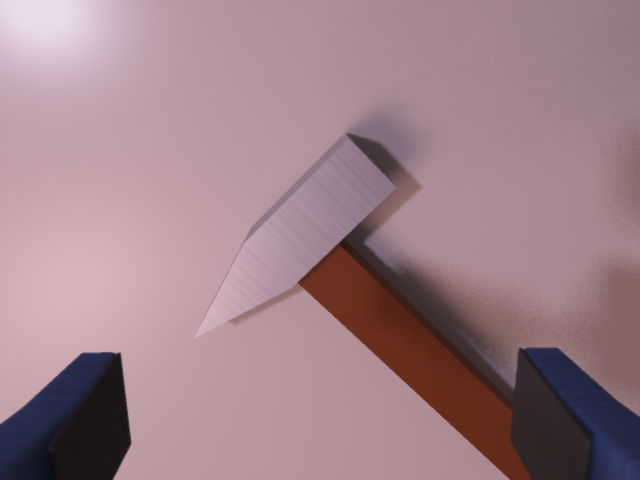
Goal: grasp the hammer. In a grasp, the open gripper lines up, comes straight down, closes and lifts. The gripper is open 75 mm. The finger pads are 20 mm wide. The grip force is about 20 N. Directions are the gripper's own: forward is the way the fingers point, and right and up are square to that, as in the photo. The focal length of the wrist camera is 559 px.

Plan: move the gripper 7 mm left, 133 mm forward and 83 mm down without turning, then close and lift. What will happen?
The fingers miss it, and close on air.

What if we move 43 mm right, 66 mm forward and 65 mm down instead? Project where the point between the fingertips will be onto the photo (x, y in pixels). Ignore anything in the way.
(446, 458)

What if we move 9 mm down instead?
(320, 437)

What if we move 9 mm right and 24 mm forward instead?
(358, 341)

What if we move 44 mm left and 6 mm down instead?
(94, 426)

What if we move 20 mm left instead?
(219, 398)

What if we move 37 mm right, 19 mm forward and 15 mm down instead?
(478, 408)

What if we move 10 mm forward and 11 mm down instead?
(320, 417)
